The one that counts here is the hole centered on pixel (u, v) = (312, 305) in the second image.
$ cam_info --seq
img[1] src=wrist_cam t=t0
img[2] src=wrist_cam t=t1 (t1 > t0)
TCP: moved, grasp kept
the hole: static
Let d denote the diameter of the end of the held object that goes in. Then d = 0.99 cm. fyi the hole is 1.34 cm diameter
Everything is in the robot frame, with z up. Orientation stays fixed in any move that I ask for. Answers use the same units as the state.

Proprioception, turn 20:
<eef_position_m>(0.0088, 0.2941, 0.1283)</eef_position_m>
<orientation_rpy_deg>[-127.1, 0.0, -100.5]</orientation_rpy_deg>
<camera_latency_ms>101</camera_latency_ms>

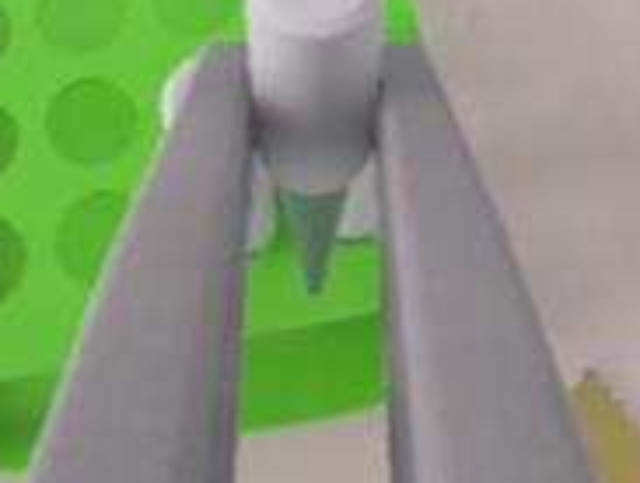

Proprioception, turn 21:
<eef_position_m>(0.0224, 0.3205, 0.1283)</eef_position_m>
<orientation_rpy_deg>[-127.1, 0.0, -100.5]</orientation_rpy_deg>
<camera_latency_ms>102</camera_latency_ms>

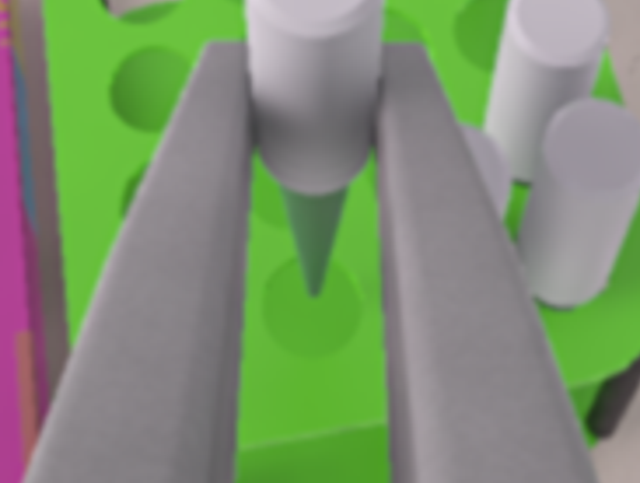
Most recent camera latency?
102 ms
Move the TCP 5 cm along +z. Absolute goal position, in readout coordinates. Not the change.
(0.0224, 0.3205, 0.1783)
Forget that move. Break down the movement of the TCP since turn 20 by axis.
(0.0136, 0.0264, 0.0000)
